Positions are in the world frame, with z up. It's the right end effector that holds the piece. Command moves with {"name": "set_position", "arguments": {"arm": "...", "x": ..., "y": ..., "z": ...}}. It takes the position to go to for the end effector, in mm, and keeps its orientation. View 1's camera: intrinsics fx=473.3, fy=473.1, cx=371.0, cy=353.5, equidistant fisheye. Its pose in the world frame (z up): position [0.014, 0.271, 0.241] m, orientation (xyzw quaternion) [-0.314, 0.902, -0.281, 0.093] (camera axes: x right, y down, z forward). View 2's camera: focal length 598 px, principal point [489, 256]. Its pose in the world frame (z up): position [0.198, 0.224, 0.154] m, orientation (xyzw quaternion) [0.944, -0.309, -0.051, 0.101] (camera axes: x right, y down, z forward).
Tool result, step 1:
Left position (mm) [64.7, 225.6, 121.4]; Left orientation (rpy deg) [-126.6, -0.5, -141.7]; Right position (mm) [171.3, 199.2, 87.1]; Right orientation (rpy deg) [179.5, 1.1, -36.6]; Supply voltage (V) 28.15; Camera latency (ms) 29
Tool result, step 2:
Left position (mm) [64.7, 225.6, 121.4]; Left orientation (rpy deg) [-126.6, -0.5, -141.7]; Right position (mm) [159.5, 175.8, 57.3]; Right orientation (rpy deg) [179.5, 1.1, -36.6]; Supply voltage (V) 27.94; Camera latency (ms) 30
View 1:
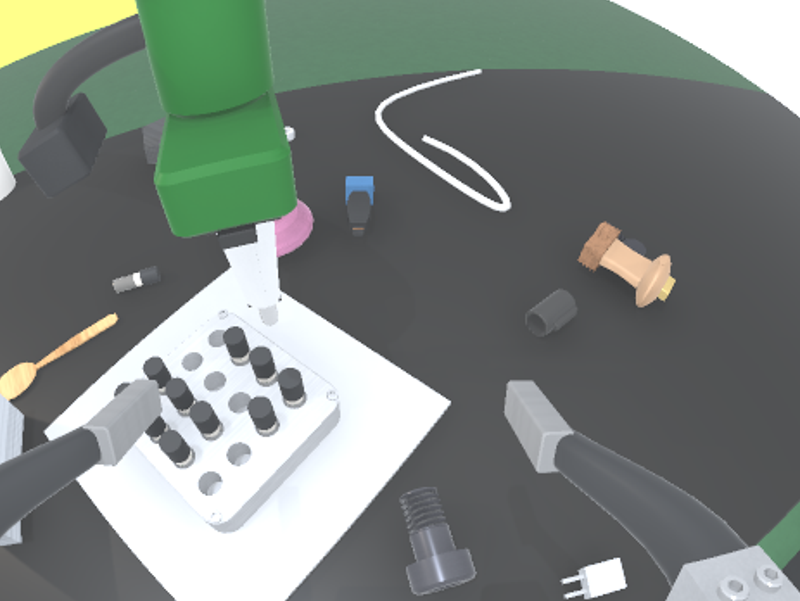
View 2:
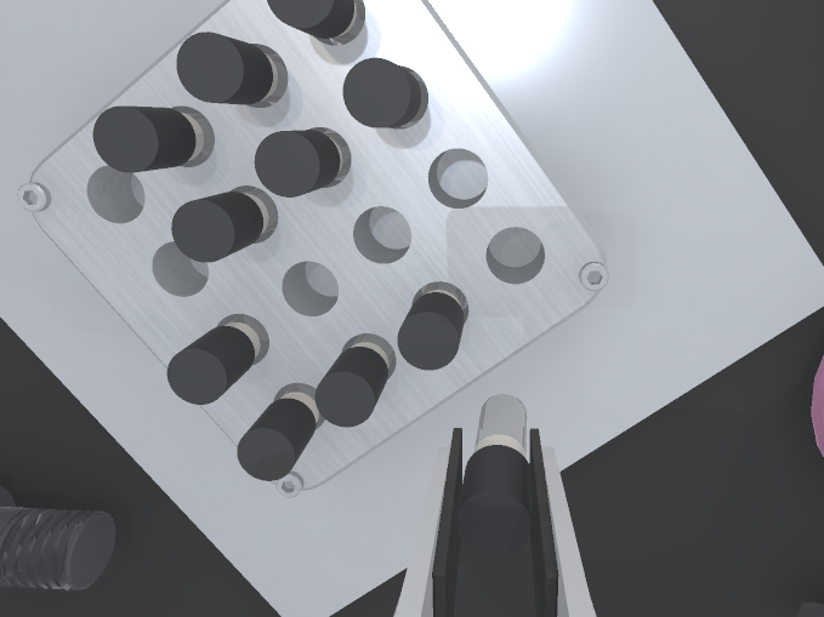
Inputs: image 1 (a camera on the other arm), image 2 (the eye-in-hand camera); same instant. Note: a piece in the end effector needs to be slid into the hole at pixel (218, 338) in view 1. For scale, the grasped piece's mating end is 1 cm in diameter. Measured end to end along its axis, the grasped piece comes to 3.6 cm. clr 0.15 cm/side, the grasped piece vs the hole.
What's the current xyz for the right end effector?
[159.5, 175.8, 57.3]

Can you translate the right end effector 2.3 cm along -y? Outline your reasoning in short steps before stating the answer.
Now at [159.5, 175.8, 57.3]
Move by [0.0, -23.0, 0.0]
x: 159.5 + 0.0 = 159.5
y: 175.8 - 23.0 = 152.8
z: 57.3 + 0.0 = 57.3
Answer: {"name": "set_position", "arguments": {"arm": "right", "x": 159.5, "y": 152.8, "z": 57.3}}
